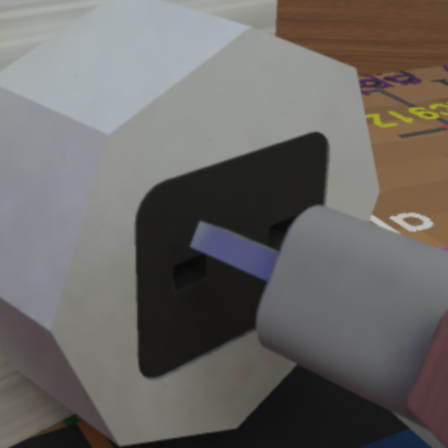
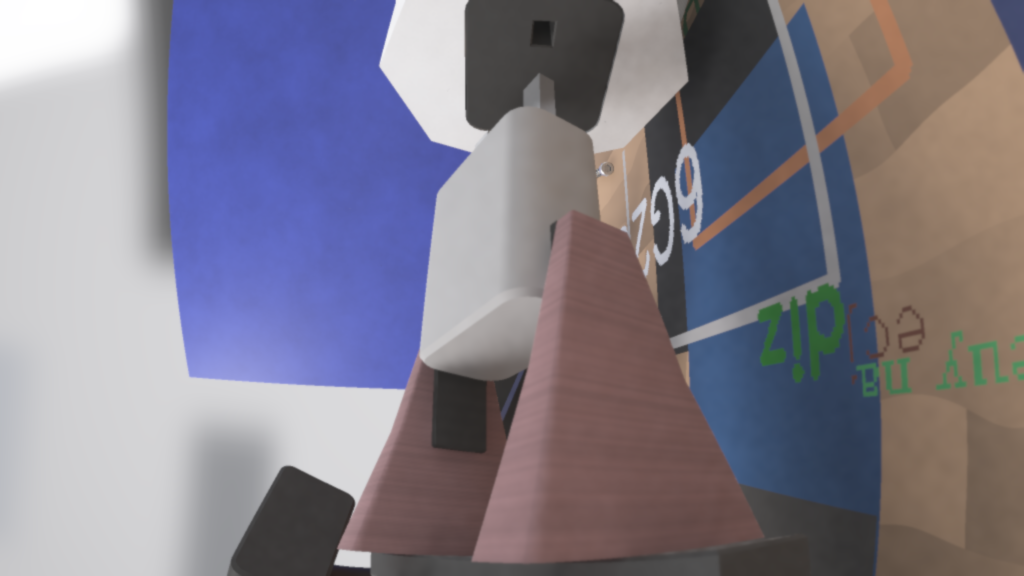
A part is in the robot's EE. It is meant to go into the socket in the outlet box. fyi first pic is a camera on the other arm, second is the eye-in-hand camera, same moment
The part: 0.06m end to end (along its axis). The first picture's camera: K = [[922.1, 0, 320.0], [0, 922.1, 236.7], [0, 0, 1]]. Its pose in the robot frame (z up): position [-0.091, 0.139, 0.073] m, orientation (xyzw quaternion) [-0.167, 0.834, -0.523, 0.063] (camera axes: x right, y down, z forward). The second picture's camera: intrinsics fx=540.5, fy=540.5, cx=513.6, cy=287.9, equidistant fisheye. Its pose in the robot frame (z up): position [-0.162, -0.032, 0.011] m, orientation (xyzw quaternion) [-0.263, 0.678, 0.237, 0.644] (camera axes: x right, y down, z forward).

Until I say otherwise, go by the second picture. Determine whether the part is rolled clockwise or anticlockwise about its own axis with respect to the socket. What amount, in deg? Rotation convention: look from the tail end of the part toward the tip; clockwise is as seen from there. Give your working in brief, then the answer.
Across its tip, its midline runs from (505, 109) to (518, 116)
Matched to the socket, that would run from (503, 112) to (520, 113)
So it's rolled about 30° clockwise
Answer: Clockwise, 30°

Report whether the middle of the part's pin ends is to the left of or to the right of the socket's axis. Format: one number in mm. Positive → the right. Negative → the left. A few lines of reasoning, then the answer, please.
Tip at (511, 113), socket at (538, 69)
Gap along the axis ≈ 8.8 mm
Pushed straight in, it lands at (511, 89)
Its miss has a component of 28.1 px to the left
Scale that way ≈ 4.05 px/mm
Offset = 28.1 / 4.05 = 6.9 mm
Answer: -6.9

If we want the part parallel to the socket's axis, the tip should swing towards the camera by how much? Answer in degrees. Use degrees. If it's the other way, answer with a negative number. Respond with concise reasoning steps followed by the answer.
If it were straight, the part would be seen about 44° from end-on
It's seen about 42° from end-on
Its tail end leans 44 - 42 = 2° nearer to the camera, so its tip points further from the camera
Answer: +2

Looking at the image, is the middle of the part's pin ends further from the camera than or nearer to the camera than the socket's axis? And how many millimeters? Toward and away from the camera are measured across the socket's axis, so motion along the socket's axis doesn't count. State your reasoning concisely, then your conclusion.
The second picture: tip at (511, 113), socket at (538, 69)
The first picture: tip at (249, 249), socket at (240, 252)
Let g be the gap along the axis, d the offset away from the second picture's camera, and s the offset to the right in the second picture
s ≈ -6.9 mm
In the second picture it looks 10.1 mm out along the axis: 0.63 g + 0.77 d + 0.03 s = 10.1
In the first picture it looks 1.2 mm out along the axis: 0.78 g - 0.46 d + 0.42 s = 1.2
Solving: g = 8.9 mm, d = 6.1 mm
Answer: Further, 6.1 mm
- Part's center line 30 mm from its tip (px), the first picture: (405, 316)
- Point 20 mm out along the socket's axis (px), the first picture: (327, 295)
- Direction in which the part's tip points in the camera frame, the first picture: [-0.77, -0.31, 0.56]
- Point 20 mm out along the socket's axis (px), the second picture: (542, 126)
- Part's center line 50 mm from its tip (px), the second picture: (507, 295)
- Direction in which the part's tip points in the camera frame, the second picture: [0.02, -0.87, 0.49]
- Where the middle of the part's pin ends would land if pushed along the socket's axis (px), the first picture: (211, 231)

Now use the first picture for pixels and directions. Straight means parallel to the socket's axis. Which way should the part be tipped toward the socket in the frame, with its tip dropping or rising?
rising

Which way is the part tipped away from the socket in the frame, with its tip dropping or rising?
dropping
